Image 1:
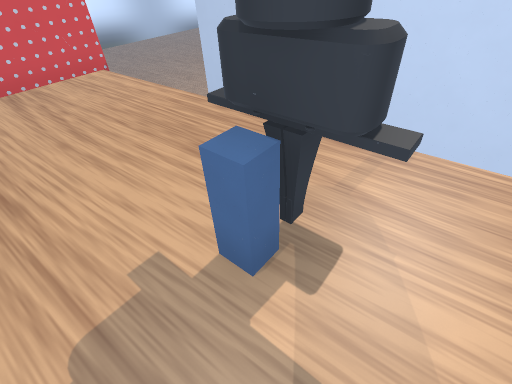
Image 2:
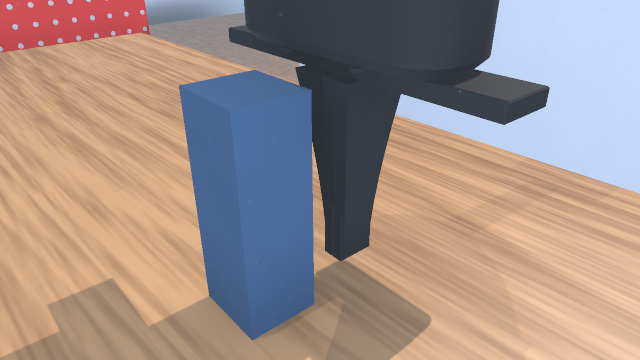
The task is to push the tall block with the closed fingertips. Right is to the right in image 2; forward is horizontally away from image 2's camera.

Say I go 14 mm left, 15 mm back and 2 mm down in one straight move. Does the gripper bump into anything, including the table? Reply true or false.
true
